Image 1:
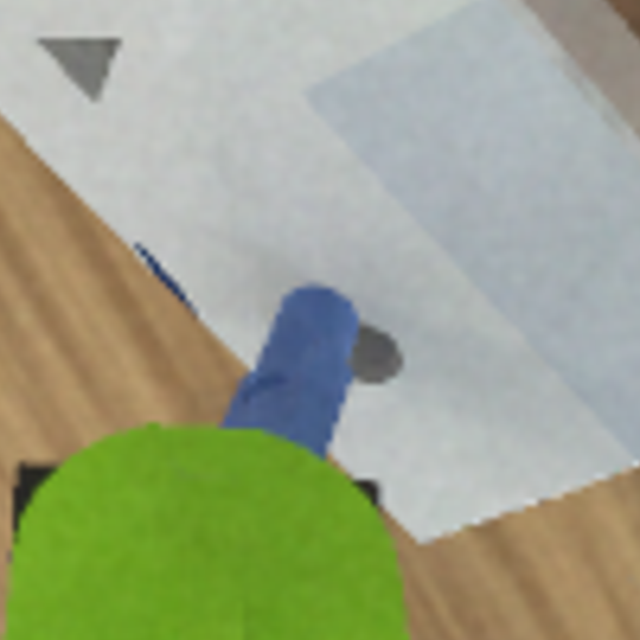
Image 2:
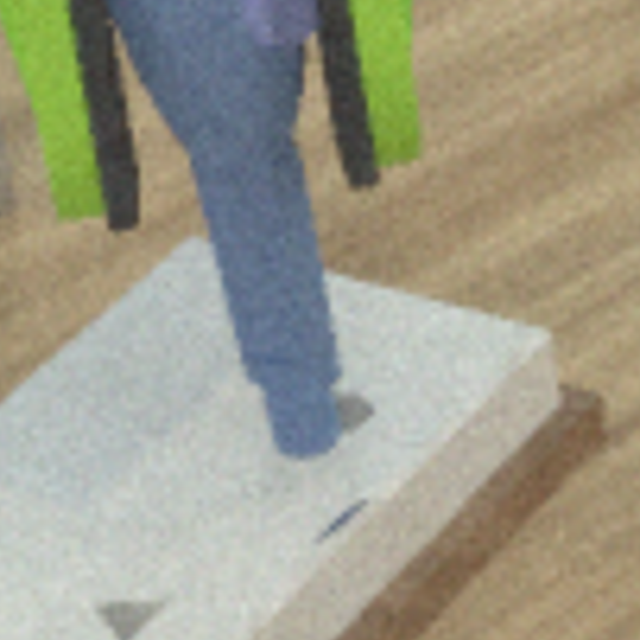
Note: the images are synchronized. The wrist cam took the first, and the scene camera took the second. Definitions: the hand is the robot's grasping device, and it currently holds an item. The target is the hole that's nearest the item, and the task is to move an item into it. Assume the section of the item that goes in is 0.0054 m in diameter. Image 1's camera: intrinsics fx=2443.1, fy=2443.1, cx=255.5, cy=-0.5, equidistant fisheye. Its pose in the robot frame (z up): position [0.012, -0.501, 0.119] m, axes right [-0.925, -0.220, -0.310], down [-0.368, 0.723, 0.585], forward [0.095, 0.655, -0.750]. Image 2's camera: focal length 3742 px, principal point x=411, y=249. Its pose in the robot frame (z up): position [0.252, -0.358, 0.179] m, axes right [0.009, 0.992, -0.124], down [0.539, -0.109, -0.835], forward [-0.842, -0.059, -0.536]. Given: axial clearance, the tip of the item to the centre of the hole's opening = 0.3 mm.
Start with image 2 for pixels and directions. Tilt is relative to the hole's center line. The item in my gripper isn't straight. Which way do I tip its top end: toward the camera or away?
Toward the camera.

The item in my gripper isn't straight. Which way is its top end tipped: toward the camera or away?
Away from the camera.

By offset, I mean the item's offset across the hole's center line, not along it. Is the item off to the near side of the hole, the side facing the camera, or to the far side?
near

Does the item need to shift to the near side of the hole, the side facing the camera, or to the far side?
far

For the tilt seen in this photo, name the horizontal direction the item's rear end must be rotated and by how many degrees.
Right, 2°

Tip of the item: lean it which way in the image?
Left
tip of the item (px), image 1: x=320, y=315
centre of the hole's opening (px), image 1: x=361, y=353
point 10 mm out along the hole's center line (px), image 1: x=316, y=462
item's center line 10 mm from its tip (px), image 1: x=279, y=421
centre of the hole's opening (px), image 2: x=337, y=414
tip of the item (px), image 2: x=308, y=439
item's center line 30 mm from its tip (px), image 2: x=232, y=101
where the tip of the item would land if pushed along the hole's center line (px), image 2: x=308, y=443
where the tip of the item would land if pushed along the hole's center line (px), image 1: x=321, y=312

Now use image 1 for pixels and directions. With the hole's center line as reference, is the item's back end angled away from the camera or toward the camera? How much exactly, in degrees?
toward, 3°

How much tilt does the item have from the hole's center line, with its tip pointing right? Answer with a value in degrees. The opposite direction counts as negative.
-2
